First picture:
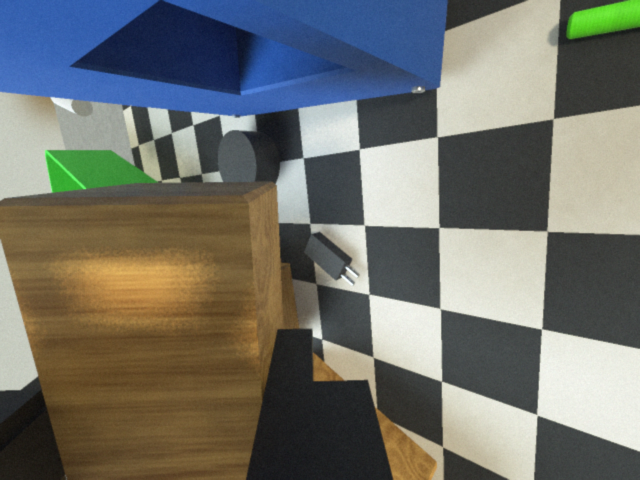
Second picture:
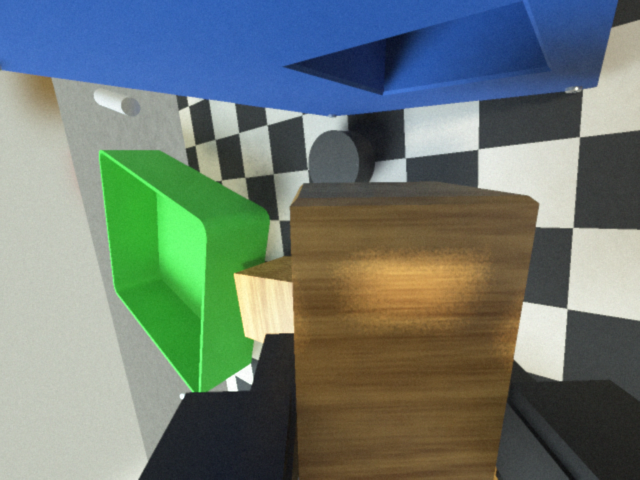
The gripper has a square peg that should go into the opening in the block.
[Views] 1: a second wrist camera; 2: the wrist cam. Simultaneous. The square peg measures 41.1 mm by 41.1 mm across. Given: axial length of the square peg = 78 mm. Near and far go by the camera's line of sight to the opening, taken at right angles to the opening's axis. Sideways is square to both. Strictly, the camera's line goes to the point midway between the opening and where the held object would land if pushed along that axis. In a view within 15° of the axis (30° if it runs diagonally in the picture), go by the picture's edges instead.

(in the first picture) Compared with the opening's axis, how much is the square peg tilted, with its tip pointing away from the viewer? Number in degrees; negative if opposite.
1
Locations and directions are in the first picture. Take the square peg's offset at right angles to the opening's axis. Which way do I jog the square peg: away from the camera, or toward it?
away
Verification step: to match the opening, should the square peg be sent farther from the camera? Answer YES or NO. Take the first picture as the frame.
YES
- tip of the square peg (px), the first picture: x=175, y=187
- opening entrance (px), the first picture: x=218, y=68
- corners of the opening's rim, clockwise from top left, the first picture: x=75, y=66, x=164, y=4, x=351, y=70, x=240, y=94
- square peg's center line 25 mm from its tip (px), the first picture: x=188, y=289
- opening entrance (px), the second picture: x=422, y=68
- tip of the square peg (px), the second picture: x=386, y=187
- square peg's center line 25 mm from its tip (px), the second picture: x=382, y=289
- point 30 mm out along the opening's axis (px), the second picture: x=413, y=196
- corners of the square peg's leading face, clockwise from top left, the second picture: x=303, y=182, x=436, y=181, x=528, y=195, x=297, y=198
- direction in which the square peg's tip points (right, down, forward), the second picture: [-0.01, -0.97, -0.24]
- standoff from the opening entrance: 26.6 mm
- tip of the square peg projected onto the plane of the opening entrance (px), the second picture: x=392, y=56
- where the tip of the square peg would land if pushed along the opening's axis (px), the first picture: x=157, y=56
